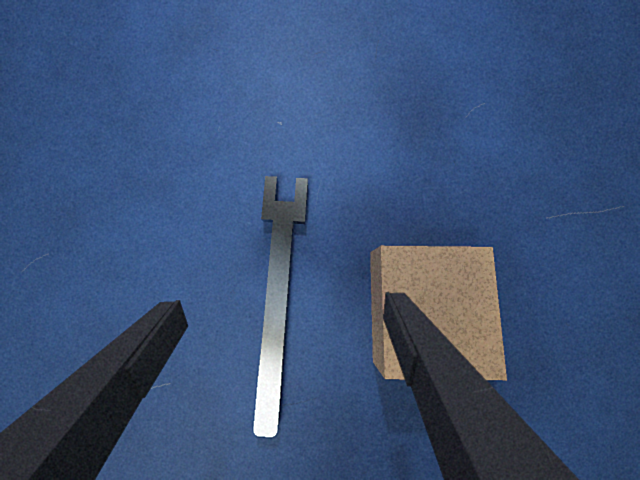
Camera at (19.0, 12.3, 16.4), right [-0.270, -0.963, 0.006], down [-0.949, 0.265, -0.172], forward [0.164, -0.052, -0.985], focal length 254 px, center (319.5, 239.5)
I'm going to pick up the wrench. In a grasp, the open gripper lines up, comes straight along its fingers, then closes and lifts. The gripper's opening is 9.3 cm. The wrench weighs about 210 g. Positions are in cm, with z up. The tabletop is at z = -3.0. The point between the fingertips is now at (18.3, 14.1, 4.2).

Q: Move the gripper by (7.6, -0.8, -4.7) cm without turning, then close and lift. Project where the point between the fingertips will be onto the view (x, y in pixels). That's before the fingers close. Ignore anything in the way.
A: (277, 191)

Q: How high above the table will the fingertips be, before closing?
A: 2.5 cm

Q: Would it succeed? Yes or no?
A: No

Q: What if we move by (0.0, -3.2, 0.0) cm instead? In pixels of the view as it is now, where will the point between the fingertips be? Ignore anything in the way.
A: (349, 290)

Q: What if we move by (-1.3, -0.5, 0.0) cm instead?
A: (301, 334)

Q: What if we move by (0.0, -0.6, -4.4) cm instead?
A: (303, 299)

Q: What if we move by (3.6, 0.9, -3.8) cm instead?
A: (265, 250)
